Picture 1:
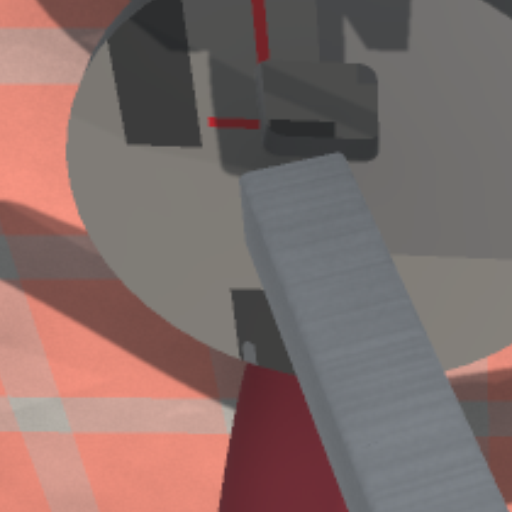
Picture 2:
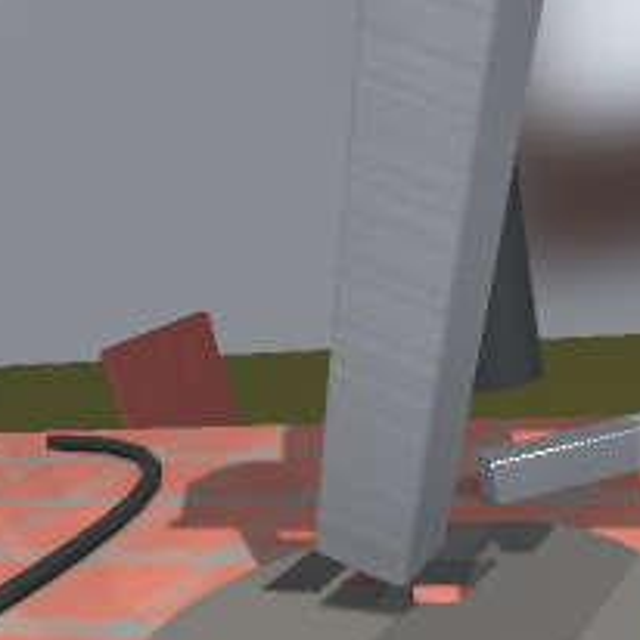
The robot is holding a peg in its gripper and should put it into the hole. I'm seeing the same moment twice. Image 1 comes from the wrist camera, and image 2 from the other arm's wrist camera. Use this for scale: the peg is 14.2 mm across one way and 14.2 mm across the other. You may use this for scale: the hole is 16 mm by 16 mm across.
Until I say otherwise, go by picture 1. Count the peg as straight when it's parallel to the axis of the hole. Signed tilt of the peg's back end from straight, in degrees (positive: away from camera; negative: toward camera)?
+2°

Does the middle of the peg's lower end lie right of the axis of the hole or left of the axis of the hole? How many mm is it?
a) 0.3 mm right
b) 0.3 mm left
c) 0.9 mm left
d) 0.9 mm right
c

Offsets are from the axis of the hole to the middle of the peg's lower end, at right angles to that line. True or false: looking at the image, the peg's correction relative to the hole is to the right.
True

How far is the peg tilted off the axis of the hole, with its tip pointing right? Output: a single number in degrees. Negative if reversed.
-24

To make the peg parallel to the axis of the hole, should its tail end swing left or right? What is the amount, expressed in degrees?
24° left

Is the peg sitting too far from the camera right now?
Yes

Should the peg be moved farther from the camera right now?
No
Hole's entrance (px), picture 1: (318, 112)
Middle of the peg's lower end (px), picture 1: (294, 200)
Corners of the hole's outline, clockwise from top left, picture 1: (252, 59), (376, 64), (379, 162), (262, 157)
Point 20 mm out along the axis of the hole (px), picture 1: (300, 209)
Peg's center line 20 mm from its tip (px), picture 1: (341, 311)
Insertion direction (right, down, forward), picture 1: [0.02, -0.71, 0.70]
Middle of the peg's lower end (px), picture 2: (381, 543)
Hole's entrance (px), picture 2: (432, 577)
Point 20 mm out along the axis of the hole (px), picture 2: (407, 449)
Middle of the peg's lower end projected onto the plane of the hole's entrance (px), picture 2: (393, 600)
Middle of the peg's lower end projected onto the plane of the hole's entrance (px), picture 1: (302, 159)

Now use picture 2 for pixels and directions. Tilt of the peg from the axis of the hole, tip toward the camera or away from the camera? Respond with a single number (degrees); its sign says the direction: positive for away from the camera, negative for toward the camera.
18

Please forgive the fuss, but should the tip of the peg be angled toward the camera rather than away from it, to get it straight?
Yes

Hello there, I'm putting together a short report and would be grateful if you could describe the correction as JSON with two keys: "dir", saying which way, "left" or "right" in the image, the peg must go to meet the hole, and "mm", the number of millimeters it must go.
{"dir": "right", "mm": 6.3}

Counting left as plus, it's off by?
6.3 mm

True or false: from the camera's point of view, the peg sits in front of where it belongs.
True

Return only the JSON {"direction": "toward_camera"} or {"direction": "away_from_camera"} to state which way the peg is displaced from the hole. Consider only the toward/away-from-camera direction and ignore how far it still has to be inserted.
{"direction": "toward_camera"}
